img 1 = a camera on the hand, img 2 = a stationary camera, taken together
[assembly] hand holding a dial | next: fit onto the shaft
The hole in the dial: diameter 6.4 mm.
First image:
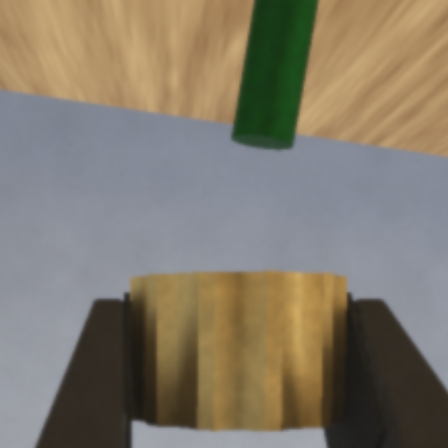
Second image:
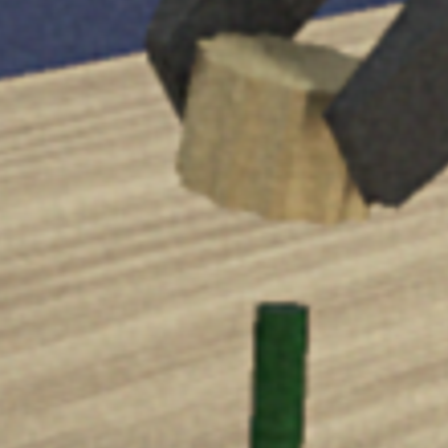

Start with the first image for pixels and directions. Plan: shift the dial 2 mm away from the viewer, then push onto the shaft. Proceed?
Not yet. That move goes the wrong way. Swing the dial's tail end 9° to the left, pivoting on its leading end. Move the dial 2 mm toward the viewer. Then slide it straight on.
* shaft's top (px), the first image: x=262, y=142
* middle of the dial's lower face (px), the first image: x=236, y=277
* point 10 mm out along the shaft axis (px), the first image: x=244, y=245
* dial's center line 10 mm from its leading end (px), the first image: x=235, y=375
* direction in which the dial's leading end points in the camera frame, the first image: [0.00, -1.00, -0.09]
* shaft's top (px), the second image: x=282, y=307
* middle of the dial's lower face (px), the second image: x=274, y=192
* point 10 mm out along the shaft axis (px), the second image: x=286, y=217
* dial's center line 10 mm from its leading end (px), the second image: x=291, y=103
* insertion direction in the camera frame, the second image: [-0.05, 0.98, 0.17]
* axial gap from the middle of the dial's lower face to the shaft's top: 13 mm
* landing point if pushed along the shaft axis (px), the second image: x=269, y=310
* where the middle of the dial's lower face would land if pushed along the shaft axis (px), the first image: x=258, y=147
